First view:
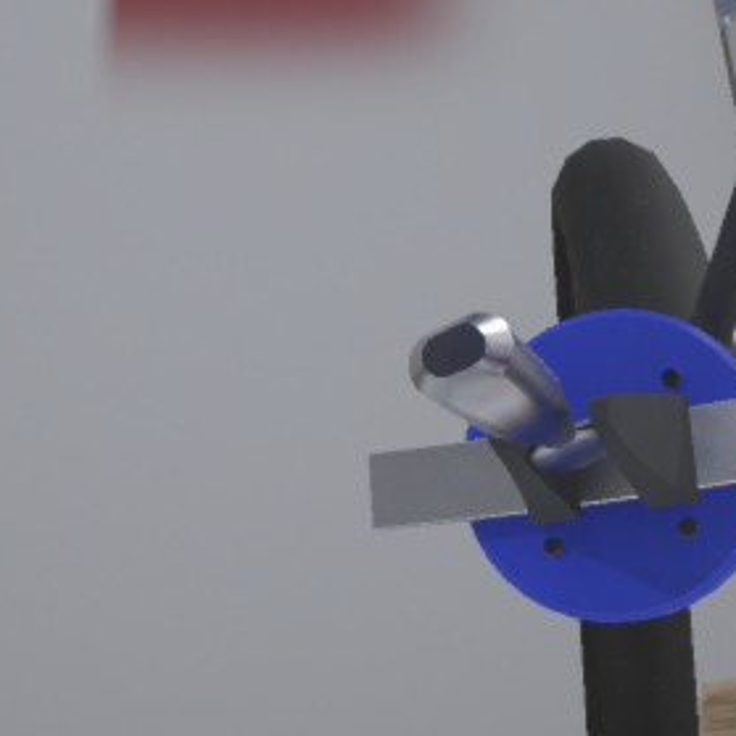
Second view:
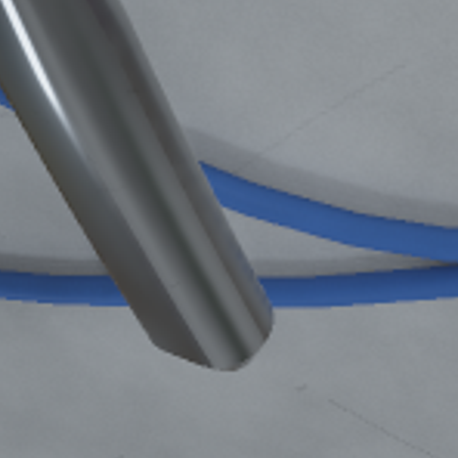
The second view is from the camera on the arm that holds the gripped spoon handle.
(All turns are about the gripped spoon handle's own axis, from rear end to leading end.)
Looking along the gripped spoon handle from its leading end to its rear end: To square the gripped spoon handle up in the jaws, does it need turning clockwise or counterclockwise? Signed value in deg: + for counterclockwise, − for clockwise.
-17
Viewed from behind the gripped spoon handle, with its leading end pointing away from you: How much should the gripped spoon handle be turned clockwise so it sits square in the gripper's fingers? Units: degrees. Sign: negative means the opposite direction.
-17
